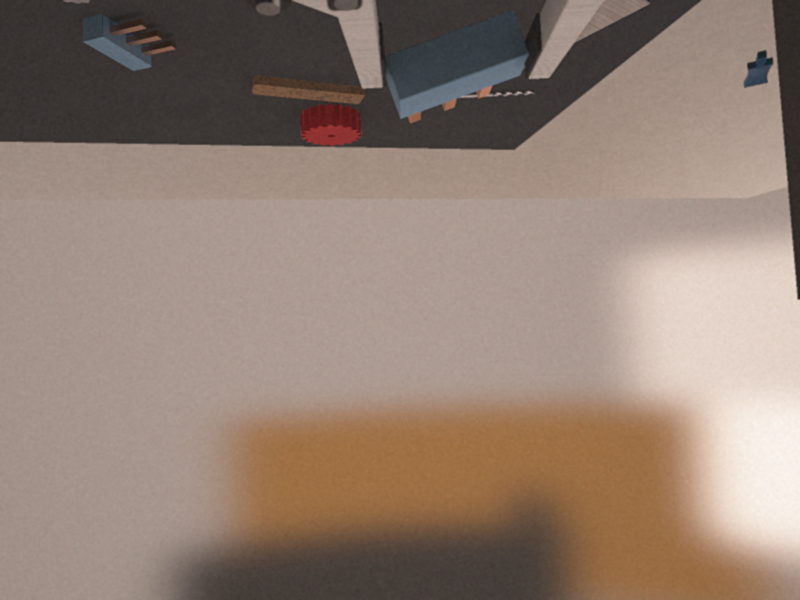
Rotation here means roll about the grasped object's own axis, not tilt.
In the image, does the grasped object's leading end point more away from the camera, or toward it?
Away
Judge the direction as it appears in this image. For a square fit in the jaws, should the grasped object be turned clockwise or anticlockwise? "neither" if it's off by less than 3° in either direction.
Clockwise
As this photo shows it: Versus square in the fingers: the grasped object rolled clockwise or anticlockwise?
Anticlockwise
